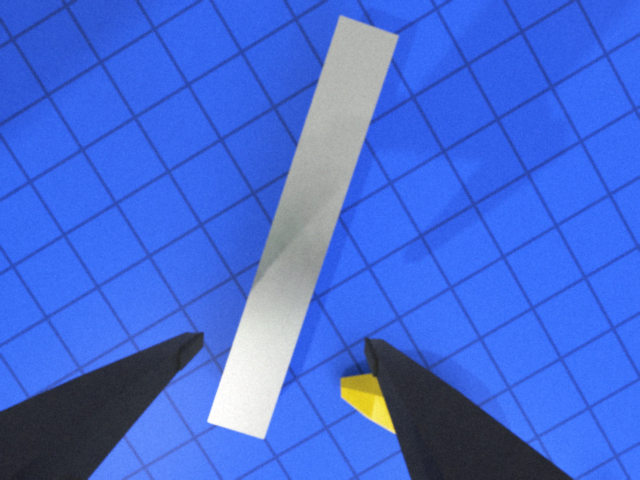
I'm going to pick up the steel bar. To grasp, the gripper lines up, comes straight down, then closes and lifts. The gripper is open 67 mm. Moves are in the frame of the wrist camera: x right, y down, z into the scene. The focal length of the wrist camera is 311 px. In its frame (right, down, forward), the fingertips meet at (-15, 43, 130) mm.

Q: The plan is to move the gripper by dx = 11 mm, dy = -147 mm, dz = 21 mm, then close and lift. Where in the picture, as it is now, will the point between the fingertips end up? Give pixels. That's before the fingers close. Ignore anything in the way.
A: (312, 25)

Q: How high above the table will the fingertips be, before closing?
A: 17 mm

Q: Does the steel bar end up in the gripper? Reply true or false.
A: false

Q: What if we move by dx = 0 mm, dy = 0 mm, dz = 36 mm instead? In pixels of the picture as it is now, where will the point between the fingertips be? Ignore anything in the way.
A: (292, 320)
